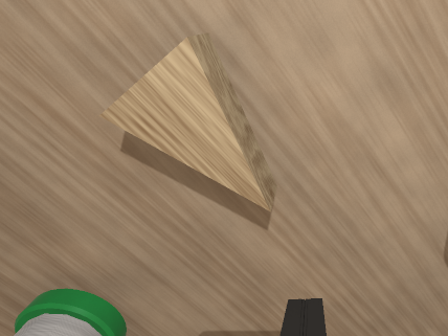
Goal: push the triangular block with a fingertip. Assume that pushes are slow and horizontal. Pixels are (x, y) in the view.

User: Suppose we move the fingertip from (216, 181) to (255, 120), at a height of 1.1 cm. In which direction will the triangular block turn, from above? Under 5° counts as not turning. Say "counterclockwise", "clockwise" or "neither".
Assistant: counterclockwise

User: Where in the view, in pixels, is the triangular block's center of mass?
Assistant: (200, 119)
